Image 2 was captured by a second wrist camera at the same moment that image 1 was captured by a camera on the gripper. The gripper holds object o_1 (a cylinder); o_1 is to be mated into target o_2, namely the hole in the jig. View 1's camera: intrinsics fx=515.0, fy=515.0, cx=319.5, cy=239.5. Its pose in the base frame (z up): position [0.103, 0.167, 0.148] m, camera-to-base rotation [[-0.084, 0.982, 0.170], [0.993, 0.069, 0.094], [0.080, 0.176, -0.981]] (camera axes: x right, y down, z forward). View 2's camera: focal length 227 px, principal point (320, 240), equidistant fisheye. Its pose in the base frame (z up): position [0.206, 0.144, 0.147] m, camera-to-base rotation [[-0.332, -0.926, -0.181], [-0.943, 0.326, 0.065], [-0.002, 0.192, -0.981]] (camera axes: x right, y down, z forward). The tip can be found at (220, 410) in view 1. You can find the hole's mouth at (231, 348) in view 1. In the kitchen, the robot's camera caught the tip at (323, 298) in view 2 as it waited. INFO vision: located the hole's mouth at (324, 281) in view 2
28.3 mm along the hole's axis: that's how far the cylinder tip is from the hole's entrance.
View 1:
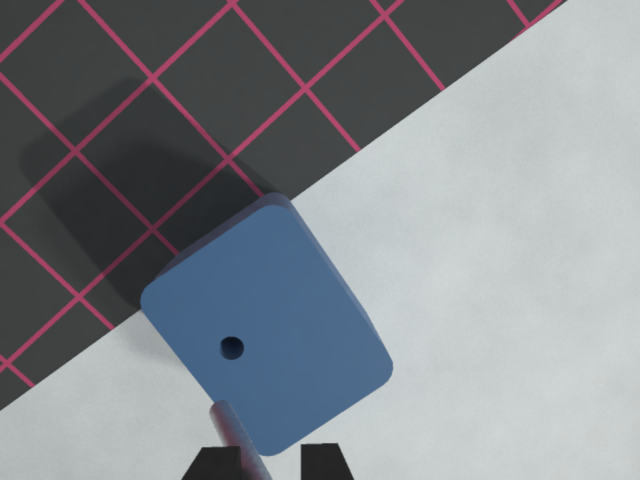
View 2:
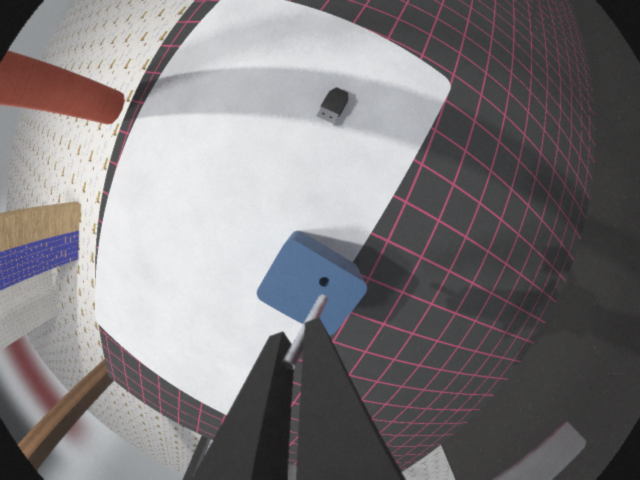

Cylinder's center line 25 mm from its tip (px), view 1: (252, 474)
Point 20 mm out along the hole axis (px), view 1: (223, 381)
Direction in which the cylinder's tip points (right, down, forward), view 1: [-0.40, -0.14, 0.91]
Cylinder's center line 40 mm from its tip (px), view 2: (292, 357)
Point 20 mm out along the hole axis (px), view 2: (324, 295)
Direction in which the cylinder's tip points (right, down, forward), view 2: [0.29, -0.33, 0.90]
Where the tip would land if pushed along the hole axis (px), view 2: (322, 278)
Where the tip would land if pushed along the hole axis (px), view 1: (231, 357)

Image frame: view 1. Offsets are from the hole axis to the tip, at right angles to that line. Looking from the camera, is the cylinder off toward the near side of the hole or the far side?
Far side

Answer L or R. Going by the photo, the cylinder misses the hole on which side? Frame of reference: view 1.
R

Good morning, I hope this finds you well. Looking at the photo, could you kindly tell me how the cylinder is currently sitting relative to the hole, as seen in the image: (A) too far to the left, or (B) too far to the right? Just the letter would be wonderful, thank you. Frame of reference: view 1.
B

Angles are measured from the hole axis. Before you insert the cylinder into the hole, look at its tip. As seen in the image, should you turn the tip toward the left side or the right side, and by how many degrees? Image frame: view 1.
The right side, 18 degrees

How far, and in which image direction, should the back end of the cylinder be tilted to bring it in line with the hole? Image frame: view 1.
18° to the left

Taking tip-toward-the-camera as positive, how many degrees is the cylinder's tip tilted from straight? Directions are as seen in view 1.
-6 degrees

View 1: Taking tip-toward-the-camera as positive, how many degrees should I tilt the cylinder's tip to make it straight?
6 degrees
